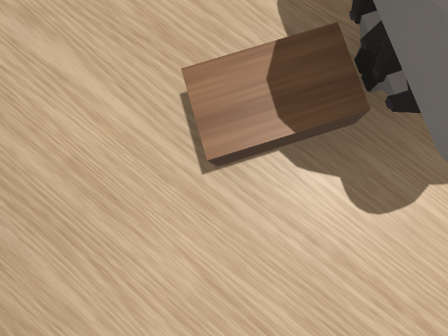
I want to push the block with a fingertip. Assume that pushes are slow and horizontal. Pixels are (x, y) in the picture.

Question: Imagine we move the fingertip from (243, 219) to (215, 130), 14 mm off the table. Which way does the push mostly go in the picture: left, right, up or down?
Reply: up

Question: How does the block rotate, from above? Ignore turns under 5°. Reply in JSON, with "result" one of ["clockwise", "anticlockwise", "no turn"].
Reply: {"result": "clockwise"}
